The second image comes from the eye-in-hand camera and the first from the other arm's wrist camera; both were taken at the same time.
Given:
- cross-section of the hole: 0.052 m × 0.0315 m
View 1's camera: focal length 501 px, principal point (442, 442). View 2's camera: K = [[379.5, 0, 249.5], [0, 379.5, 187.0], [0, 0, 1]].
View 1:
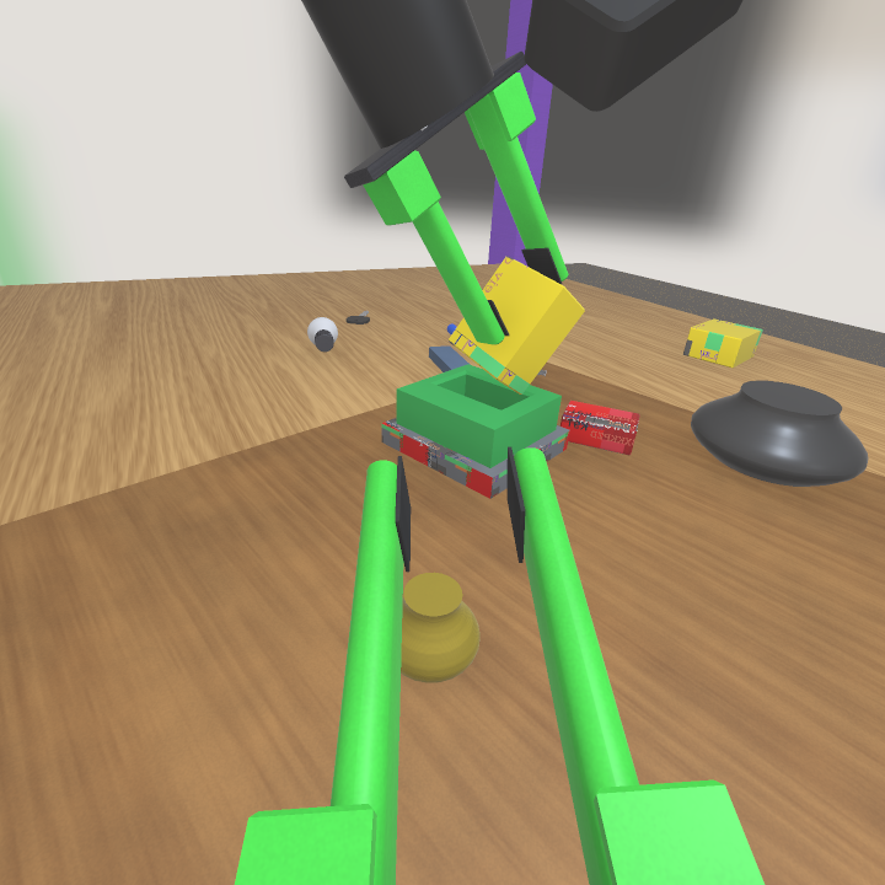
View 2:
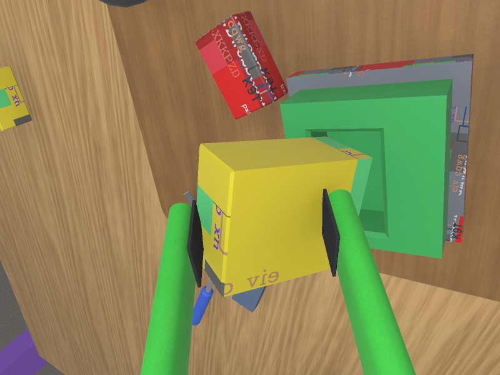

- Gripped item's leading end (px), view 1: (483, 367)
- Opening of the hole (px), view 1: (482, 388)
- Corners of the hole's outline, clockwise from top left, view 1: (434, 382), (466, 371), (530, 394), (500, 408)
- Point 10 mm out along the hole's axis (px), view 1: (483, 373)
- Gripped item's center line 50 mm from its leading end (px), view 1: (533, 298)
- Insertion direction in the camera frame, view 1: [-0.05, 0.88, 0.47]
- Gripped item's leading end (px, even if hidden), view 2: (338, 199)
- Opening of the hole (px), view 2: (347, 185)
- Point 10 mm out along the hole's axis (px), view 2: (340, 195)
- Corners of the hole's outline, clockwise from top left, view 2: (309, 133), (379, 132), (384, 235), (321, 227)
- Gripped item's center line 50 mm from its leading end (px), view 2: (237, 215)
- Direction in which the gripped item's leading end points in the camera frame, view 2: [0.88, -0.11, 0.47]
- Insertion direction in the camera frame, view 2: [0.49, -0.46, 0.74]
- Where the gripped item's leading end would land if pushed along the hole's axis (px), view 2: (347, 185)
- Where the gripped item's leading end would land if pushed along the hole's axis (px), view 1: (482, 388)
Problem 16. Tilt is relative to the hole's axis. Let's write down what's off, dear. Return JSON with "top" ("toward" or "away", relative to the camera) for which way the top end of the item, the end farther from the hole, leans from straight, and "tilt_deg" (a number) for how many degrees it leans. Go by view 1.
{"top": "away", "tilt_deg": 16}
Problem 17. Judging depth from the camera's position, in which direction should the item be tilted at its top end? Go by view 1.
Toward the camera's position
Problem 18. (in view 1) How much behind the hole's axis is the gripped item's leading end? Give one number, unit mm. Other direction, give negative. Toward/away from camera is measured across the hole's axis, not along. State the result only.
0
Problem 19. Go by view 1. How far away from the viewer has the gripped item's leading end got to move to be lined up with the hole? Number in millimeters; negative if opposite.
0
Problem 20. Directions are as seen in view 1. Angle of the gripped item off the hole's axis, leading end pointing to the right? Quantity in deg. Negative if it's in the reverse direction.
-31
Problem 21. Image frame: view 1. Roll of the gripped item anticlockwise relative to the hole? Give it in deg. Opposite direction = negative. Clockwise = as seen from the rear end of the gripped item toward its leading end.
-10
